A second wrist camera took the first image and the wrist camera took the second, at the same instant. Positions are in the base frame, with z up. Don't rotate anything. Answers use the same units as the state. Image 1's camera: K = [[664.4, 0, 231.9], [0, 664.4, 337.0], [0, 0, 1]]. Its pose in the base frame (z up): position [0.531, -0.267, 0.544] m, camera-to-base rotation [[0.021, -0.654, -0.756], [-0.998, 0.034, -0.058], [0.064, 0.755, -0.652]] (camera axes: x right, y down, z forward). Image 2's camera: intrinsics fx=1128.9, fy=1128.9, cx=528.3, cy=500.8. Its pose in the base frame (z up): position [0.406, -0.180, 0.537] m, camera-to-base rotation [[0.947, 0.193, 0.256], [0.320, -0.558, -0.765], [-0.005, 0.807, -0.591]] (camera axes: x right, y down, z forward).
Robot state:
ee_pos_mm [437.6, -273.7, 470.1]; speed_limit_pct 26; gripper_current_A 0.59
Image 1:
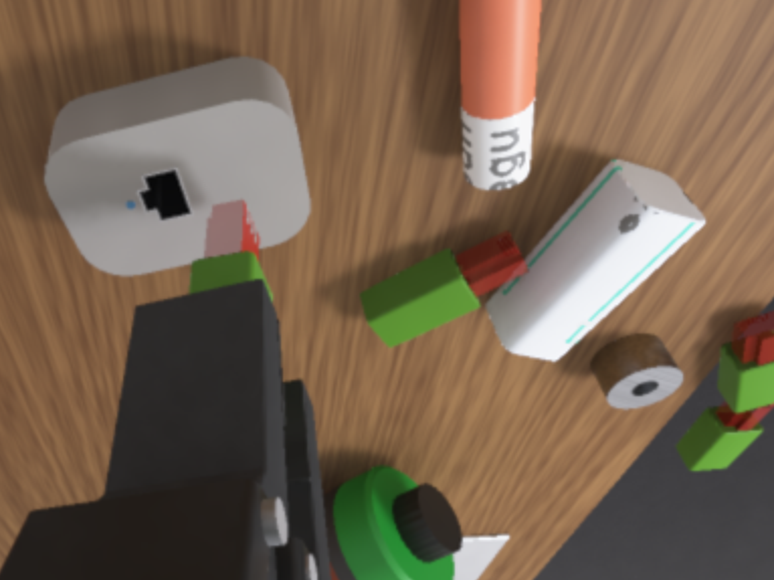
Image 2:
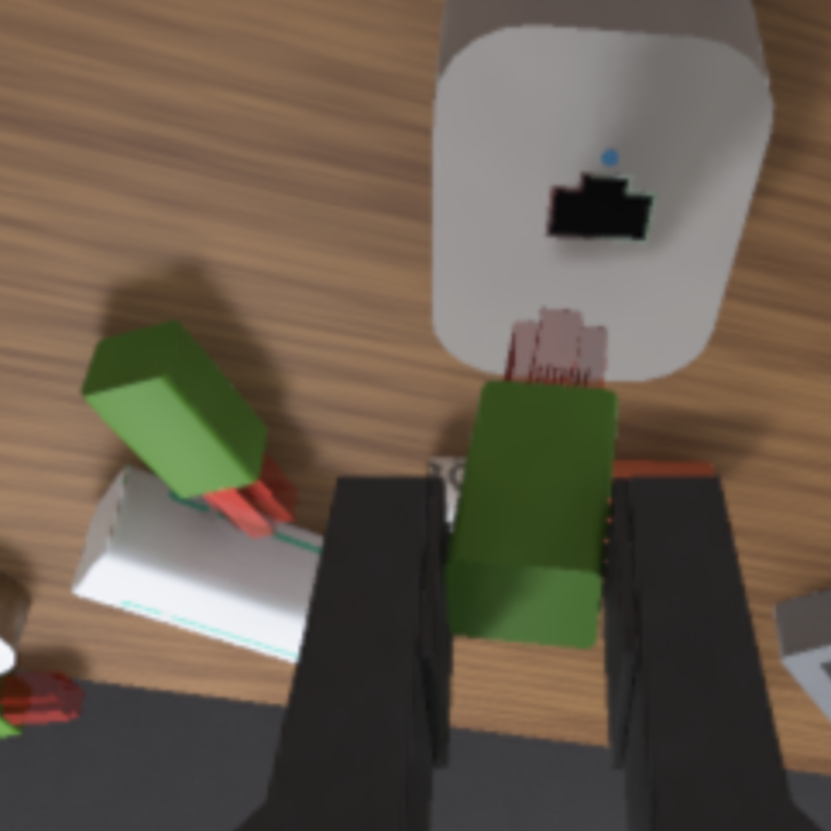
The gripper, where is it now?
[437.6, -273.7, 470.1]
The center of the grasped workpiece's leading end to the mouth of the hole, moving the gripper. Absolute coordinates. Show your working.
Now at [437.6, -273.7, 470.1]
Move by [0.1, 14.1, -8.7]
x: 437.6 + 0.1 = 437.7
y: -273.7 + 14.1 = -259.6
z: 470.1 - 8.7 = 461.4
Final answer: [437.7, -259.6, 461.4]
